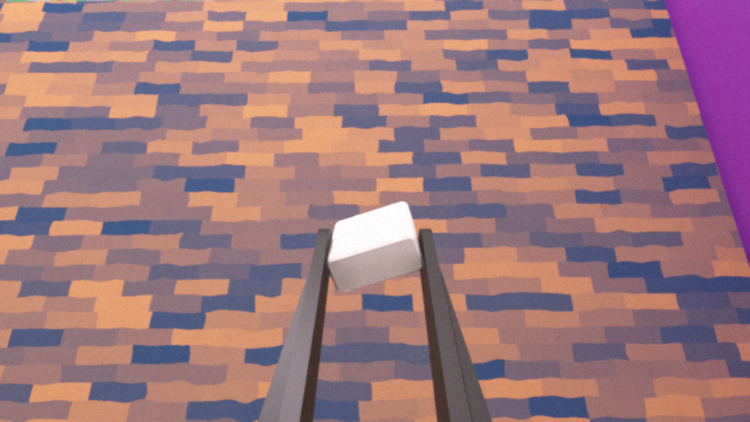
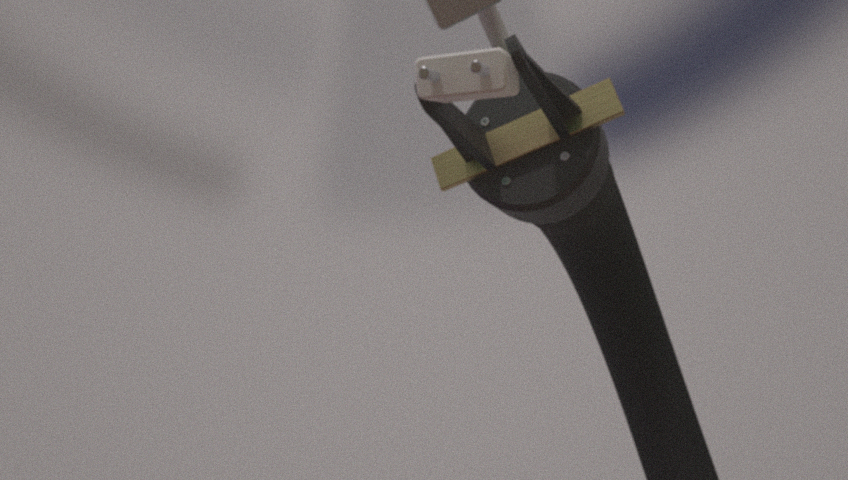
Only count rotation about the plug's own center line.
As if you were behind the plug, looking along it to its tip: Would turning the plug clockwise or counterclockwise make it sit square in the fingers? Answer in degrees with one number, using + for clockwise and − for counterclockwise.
19
